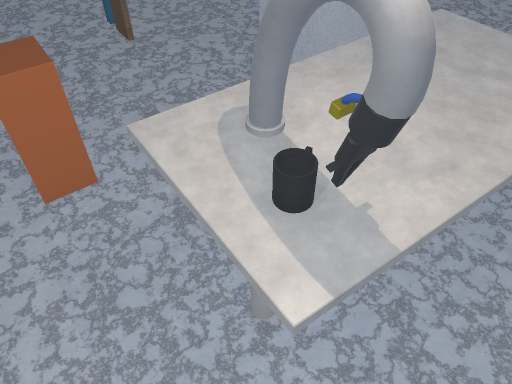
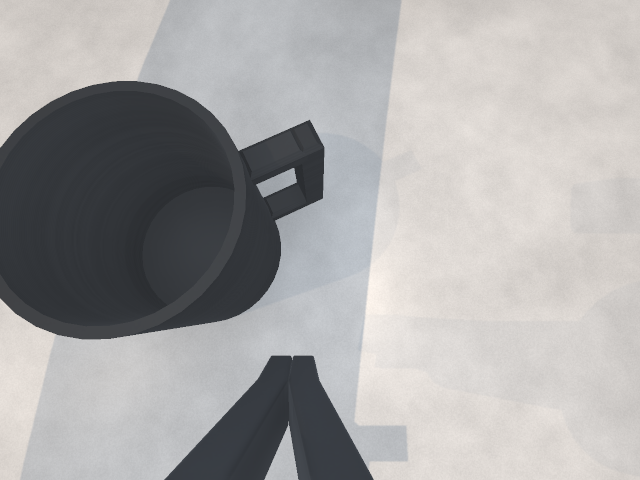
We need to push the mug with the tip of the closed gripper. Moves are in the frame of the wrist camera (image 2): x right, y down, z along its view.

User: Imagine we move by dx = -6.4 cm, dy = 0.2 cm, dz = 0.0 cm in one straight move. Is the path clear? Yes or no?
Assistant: Yes
